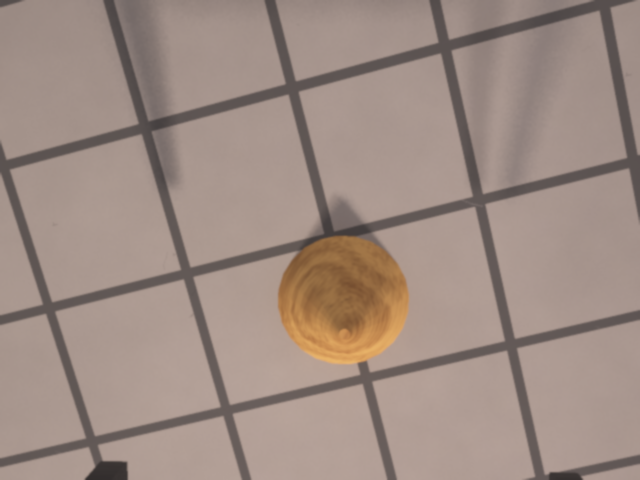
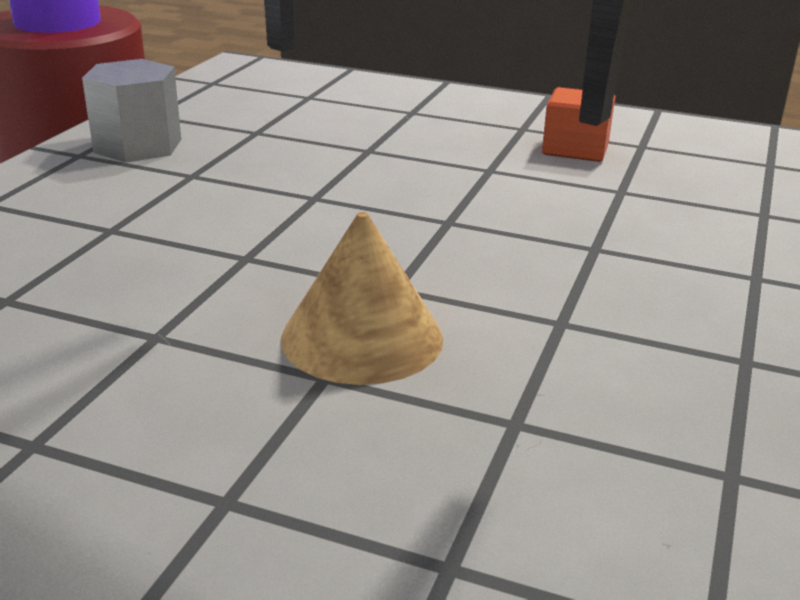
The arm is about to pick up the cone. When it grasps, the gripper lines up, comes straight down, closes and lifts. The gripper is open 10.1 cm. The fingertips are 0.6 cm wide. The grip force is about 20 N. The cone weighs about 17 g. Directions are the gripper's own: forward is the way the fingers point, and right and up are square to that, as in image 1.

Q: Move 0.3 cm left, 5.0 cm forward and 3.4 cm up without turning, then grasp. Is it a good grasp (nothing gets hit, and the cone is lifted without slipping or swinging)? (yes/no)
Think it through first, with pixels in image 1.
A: Open fingertips: (175, 288) and (482, 292)
Their height above the table: 2.5 cm
Way in: clear.
The fingers overlap it by 0.7 cm from their tips.
They meet a corner or a slope.
That's too steep for friction to hold.
Answer: no

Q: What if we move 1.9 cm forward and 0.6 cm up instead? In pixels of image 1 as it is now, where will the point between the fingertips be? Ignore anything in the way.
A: (335, 415)

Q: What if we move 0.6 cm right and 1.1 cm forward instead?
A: (357, 452)

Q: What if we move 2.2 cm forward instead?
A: (335, 430)

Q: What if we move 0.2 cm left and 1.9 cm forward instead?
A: (326, 435)

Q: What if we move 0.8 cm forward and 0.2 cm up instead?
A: (335, 451)

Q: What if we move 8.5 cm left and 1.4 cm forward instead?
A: (21, 439)
